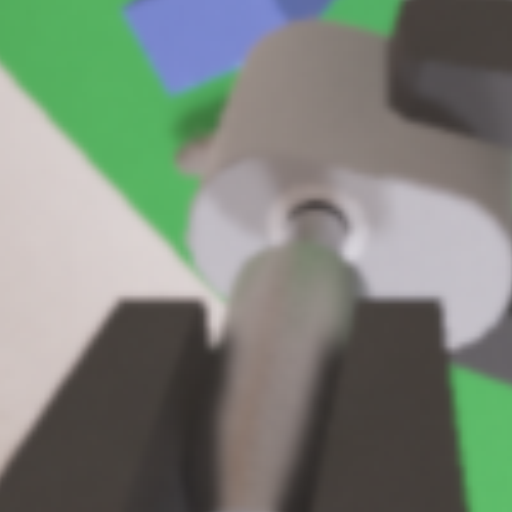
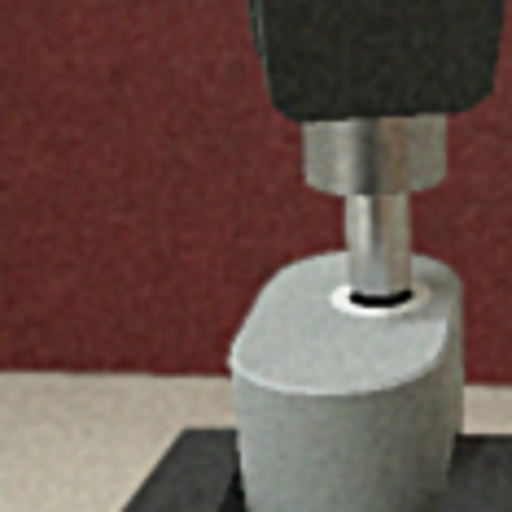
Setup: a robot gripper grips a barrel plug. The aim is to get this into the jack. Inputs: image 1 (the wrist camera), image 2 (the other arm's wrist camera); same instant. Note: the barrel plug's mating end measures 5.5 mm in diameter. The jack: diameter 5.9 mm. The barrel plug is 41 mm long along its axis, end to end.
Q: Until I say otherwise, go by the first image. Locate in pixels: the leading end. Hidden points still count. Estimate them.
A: (317, 231)
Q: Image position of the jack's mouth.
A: (317, 227)
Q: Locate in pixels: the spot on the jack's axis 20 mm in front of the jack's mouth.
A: (288, 363)
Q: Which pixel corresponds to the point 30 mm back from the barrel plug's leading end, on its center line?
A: (270, 449)
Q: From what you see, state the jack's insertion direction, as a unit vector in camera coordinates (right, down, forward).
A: [-0.01, -0.60, 0.80]
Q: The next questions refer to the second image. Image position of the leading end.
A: (380, 291)
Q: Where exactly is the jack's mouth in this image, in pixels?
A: (381, 296)
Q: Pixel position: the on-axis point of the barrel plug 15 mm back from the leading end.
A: (374, 129)
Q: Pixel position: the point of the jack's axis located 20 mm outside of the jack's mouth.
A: (374, 77)
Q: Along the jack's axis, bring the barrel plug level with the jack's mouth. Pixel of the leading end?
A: (380, 296)
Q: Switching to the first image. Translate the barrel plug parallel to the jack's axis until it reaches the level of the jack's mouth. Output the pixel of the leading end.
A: (317, 228)
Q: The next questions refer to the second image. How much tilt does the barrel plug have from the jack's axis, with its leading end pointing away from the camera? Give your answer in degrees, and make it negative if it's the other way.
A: 0.0
